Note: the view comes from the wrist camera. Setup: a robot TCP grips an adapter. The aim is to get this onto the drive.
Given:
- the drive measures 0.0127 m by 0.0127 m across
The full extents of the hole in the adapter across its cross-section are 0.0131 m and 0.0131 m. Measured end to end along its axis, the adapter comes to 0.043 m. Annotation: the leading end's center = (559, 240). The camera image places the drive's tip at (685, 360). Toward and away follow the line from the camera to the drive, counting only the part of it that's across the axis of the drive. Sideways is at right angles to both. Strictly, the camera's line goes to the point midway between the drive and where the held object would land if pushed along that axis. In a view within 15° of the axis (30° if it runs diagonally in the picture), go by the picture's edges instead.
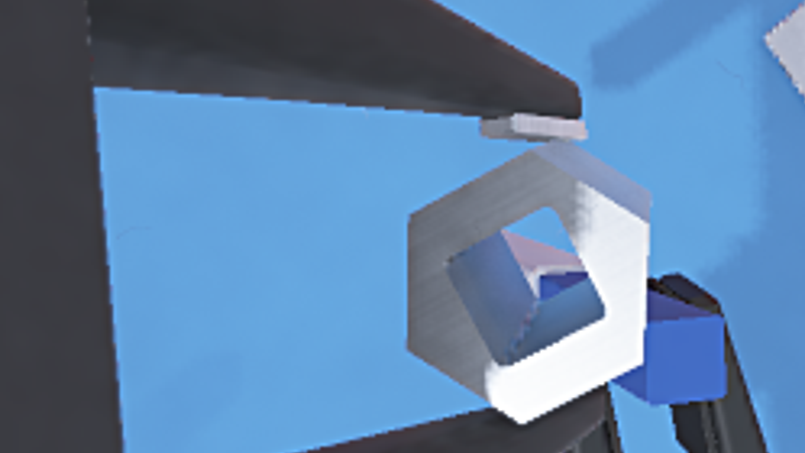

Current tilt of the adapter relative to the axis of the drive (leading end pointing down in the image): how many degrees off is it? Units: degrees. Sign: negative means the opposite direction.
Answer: -9
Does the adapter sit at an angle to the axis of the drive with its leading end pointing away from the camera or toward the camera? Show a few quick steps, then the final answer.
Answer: Leading end at (559, 240)
30 mm back along its center line: (537, 270)
If it were straight, that would be at (633, 264)
The difference has a component of 79.5 px toward the camera
At about 8.24 px/mm, that's 79.5 / 8.24 = 9.6 mm
Its back end leans asin(9.6 / 30) = 19° that way, so its leading end points away from the camera
Final answer: away
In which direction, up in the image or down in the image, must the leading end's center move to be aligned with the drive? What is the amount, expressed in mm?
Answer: down, 8.9 mm
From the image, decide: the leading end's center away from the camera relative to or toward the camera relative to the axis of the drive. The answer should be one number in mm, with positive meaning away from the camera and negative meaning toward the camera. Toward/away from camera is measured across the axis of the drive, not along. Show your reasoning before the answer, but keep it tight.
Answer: Leading end at (559, 240), drive at (685, 360)
Gap along the axis ≈ 5.5 mm
Pushed straight on, it lands at (548, 236)
Its miss has a component of 174.9 px toward the camera
Scale that way ≈ 6.4 px/mm
Offset = 174.9 / 6.4 = 27.3 mm
Final answer: -27.3
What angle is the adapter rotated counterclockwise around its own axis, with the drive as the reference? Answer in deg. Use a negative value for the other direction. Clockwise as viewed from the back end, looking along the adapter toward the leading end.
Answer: 26
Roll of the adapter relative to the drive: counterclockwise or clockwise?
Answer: counterclockwise
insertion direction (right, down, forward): [-0.27, -0.13, 0.95]
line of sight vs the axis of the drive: 25°
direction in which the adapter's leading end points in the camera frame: [0.09, -0.15, 0.98]
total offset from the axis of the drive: 28.7 mm
